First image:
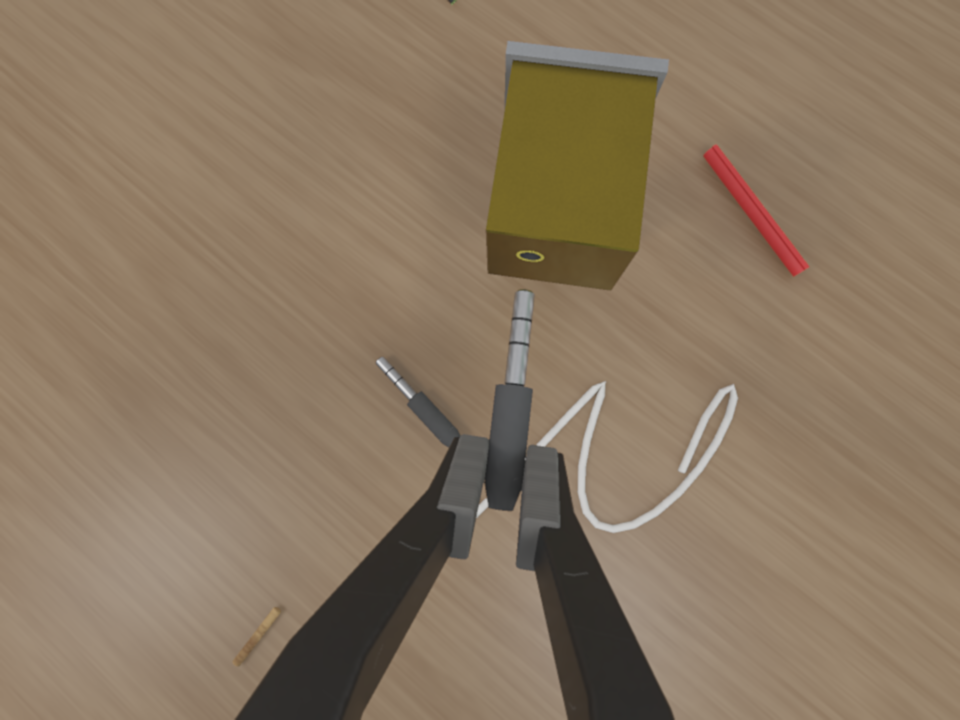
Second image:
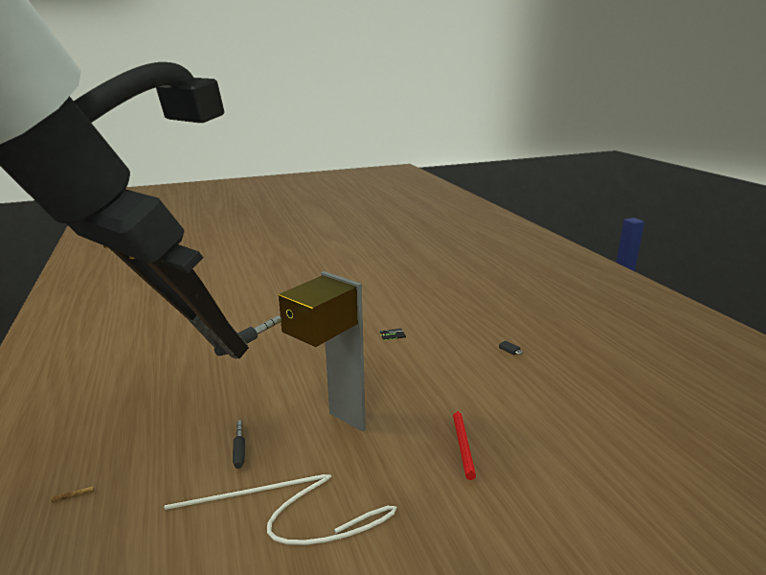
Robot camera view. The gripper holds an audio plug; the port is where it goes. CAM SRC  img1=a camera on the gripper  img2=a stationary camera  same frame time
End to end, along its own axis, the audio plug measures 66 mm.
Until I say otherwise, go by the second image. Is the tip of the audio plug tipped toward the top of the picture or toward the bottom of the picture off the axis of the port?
Up

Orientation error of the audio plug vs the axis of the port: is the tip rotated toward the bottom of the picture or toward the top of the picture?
Up

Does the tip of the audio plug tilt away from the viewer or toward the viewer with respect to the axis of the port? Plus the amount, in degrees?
Away, 1°

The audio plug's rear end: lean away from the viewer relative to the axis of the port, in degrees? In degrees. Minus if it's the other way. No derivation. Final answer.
-1

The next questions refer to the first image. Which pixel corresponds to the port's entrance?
(530, 256)

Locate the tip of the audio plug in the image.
(525, 291)

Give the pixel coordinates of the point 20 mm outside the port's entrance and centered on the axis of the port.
(521, 317)

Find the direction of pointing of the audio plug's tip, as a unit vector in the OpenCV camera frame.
[0.12, -0.98, 0.15]

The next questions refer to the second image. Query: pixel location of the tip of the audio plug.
(279, 318)

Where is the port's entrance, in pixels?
(289, 313)

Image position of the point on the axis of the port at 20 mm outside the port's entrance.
(272, 322)

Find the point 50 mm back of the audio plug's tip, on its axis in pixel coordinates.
(233, 343)

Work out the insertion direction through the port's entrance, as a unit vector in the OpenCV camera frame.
[0.63, -0.32, 0.70]

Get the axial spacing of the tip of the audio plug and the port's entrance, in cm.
1.14 cm

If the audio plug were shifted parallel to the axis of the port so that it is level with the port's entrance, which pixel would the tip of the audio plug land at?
(289, 313)

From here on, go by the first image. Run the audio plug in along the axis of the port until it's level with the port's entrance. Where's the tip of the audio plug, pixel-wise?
(530, 256)
